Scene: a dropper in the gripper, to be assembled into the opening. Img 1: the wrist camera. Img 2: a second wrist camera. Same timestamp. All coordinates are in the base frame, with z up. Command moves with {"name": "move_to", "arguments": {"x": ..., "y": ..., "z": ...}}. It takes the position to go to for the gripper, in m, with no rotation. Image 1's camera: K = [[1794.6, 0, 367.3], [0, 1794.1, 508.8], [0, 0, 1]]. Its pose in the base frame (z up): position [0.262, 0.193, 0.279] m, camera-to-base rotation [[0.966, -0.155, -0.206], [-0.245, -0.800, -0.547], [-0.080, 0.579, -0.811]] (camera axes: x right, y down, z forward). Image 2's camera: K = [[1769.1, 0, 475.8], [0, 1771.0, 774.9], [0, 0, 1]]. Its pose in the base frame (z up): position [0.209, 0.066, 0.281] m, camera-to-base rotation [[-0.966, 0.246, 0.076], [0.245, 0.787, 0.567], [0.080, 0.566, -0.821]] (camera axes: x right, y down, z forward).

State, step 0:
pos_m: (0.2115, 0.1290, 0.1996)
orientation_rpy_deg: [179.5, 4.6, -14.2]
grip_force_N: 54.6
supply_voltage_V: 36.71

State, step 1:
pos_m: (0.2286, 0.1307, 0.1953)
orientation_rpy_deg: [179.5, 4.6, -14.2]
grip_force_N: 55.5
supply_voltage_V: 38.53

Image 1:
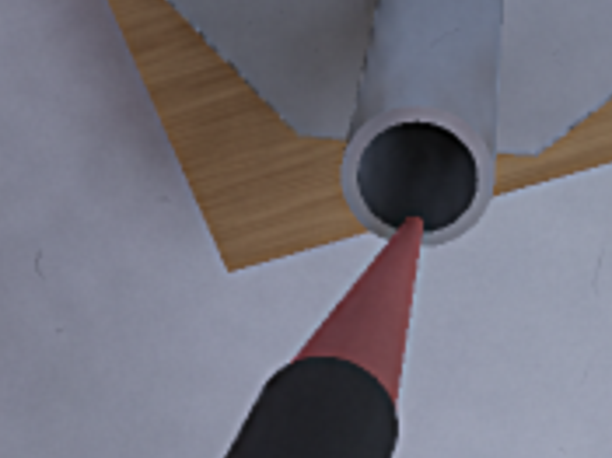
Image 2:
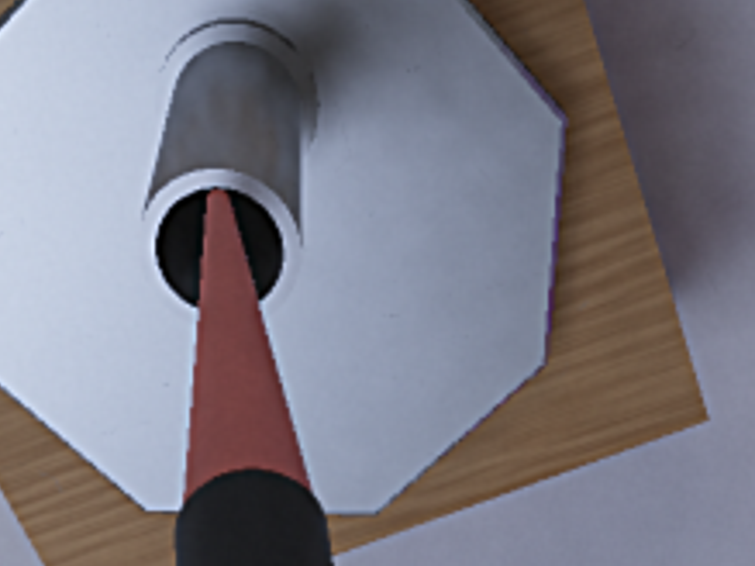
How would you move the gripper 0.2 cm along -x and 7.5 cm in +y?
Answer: {"name": "move_to", "arguments": {"x": 0.2266, "y": 0.2057, "z": 0.1953}}
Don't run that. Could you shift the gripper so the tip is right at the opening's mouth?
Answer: {"name": "move_to", "arguments": {"x": 0.2301, "y": 0.1357, "z": 0.1950}}
